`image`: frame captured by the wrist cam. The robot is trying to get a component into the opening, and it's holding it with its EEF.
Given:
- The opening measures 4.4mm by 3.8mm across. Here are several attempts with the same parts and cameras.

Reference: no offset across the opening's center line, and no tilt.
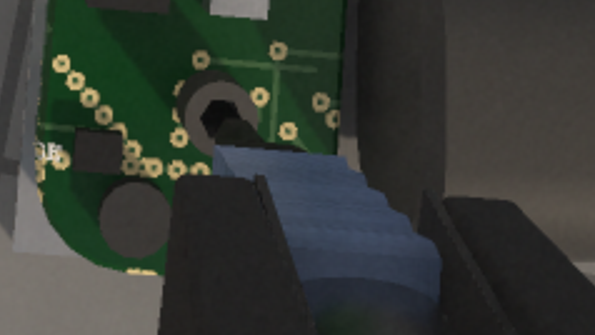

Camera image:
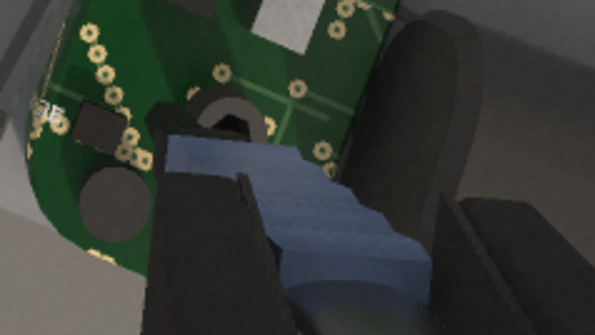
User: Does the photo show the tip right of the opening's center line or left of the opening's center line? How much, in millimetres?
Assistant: left, 8.1 mm

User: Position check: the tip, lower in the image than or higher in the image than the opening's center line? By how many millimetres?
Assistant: higher, 3.4 mm

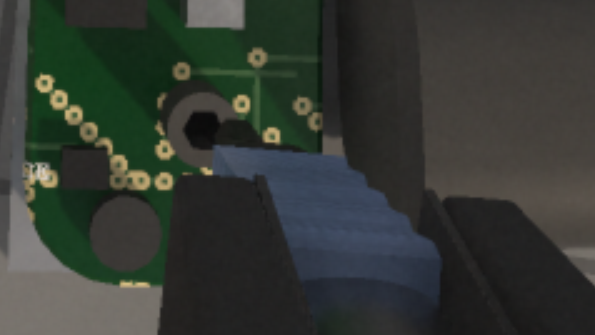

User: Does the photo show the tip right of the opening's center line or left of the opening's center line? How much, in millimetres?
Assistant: right, 1.5 mm

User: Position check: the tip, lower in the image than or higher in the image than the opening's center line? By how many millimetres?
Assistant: higher, 1.4 mm

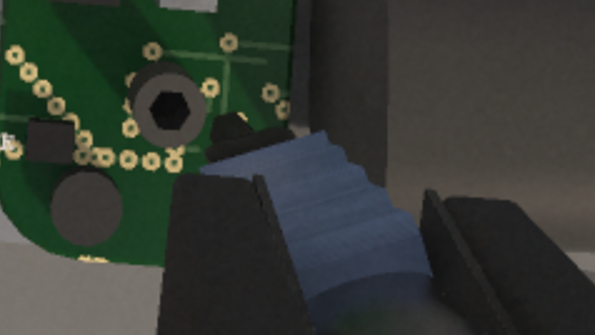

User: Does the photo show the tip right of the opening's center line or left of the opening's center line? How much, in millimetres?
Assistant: right, 4.4 mm

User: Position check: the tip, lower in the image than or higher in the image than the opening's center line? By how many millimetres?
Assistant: higher, 0.3 mm
